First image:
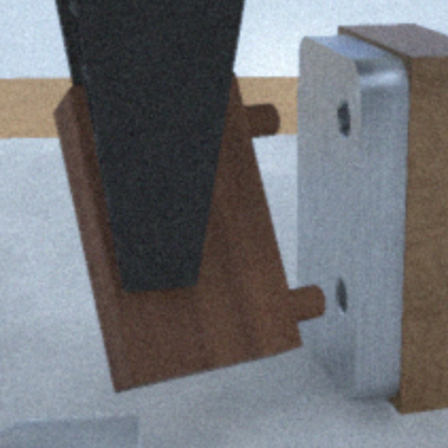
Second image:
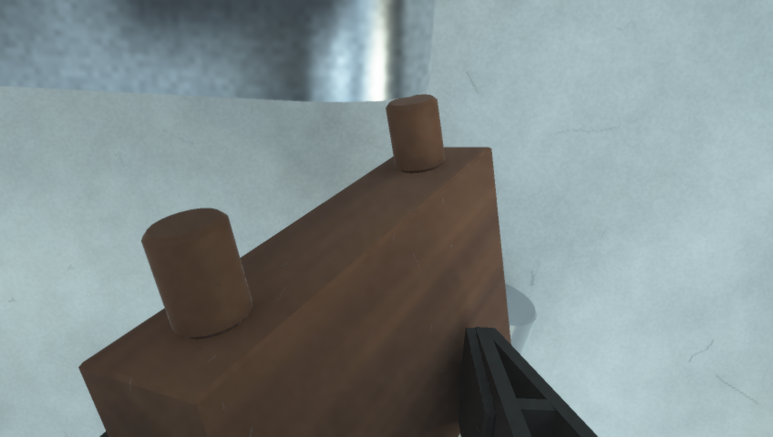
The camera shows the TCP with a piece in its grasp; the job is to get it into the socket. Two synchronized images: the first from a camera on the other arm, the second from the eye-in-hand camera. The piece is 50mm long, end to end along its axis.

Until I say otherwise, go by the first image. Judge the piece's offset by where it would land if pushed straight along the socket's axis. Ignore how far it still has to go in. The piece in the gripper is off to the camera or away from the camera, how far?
To the camera, 2.7 mm.

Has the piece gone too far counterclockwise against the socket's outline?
Yes

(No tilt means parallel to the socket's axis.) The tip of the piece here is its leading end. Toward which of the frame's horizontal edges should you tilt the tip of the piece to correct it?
Toward the bottom edge

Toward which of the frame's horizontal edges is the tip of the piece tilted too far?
Toward the top edge

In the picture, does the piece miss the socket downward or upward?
It misses upward in the picture.

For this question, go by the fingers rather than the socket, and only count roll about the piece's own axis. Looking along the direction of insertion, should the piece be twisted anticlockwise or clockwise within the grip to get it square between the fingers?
clockwise

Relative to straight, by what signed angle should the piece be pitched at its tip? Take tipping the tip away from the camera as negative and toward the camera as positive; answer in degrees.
+11°

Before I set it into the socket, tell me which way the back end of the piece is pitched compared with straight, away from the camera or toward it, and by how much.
Toward the camera by 11°
